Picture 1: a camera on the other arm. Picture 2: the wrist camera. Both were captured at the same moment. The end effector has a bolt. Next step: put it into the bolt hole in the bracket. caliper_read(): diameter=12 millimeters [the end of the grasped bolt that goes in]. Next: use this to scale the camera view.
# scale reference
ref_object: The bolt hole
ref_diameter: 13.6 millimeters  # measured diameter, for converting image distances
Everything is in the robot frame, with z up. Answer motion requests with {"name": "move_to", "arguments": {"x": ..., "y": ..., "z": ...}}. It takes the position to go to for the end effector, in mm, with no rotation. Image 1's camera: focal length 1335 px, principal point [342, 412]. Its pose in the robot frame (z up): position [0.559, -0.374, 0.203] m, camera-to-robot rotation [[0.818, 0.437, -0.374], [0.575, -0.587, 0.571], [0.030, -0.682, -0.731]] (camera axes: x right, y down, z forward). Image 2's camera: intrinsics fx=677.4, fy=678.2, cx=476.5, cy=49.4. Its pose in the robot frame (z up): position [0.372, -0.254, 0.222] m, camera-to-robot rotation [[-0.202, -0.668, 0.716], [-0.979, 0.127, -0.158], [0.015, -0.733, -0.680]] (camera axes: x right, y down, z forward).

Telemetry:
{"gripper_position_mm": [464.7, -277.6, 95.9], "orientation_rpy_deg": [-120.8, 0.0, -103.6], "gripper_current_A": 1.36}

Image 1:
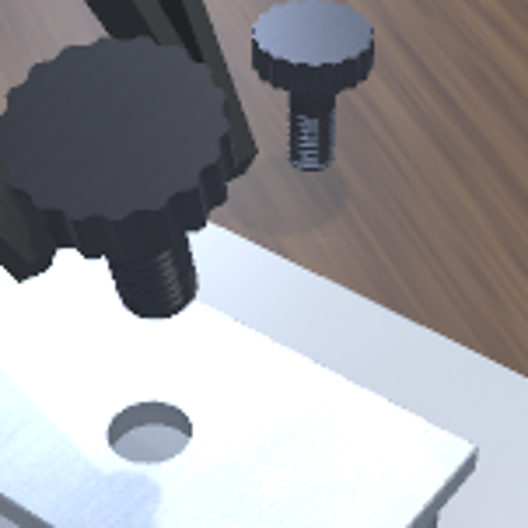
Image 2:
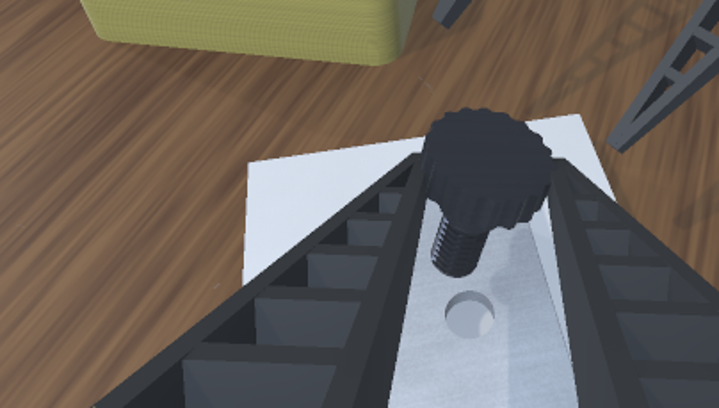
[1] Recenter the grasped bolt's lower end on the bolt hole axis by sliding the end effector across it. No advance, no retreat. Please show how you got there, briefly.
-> Now at [464.7, -277.6, 95.9]
Move by [-1.0, -4.0, 0.0]
x: 464.7 - 1.0 = 463.7
y: -277.6 - 4.0 = -281.6
z: 95.9 + 0.0 = 95.9
Answer: {"name": "move_to", "arguments": {"x": 463.7, "y": -281.6, "z": 95.9}}

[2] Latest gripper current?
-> 1.36 A
